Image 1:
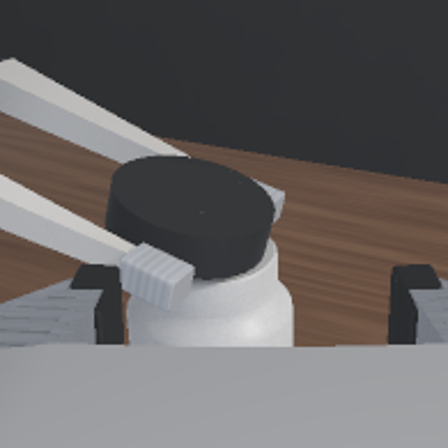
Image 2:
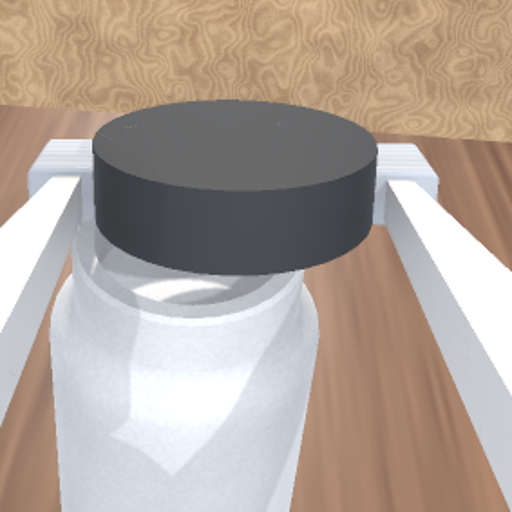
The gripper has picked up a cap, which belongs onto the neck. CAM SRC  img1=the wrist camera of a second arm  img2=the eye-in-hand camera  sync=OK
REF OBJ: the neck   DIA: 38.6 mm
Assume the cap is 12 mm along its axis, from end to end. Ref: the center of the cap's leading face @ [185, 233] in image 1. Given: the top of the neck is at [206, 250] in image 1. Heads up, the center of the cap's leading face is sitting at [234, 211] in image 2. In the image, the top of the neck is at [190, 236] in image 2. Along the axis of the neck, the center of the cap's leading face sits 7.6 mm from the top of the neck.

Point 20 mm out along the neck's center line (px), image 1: [203, 183]
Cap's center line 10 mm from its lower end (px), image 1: [192, 201]
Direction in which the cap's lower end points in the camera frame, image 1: [-0.22, 0.91, 0.36]
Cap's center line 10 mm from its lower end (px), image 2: [235, 151]
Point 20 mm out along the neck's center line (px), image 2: [196, 134]
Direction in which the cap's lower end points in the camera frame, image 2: [-0.02, 0.96, 0.29]
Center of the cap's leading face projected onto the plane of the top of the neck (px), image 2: [230, 248]
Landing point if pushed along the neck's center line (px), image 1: [186, 259]
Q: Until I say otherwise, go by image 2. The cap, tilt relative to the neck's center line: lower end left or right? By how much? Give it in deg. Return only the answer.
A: Right, 3.1 degrees
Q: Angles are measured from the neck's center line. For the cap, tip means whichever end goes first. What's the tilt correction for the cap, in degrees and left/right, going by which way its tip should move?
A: 3.1° left
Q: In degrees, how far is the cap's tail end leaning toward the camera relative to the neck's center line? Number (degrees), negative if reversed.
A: -13.7
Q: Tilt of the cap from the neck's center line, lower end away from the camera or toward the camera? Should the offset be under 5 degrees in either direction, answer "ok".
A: Toward
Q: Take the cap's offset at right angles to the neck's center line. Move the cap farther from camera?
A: Yes
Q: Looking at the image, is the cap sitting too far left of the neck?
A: No
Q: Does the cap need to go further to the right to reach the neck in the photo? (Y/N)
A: N
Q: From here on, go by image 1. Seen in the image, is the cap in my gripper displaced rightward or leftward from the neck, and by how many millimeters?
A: Leftward, 5.5 mm
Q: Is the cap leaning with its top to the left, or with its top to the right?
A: Top to the right
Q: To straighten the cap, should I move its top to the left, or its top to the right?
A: Top to the left
